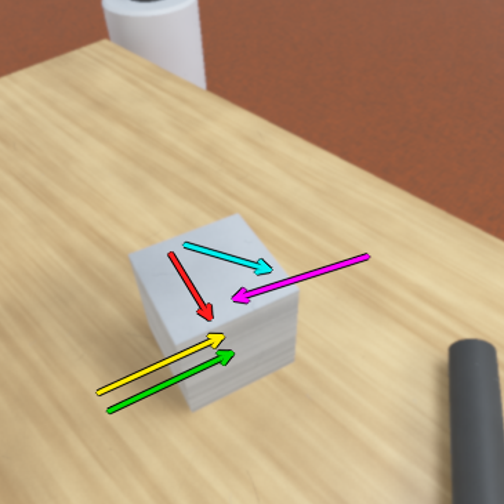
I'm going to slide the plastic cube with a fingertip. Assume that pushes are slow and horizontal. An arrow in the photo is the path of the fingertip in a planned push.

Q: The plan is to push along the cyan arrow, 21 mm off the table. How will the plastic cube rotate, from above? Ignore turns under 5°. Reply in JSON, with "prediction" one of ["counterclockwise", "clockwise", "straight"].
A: {"prediction": "clockwise"}
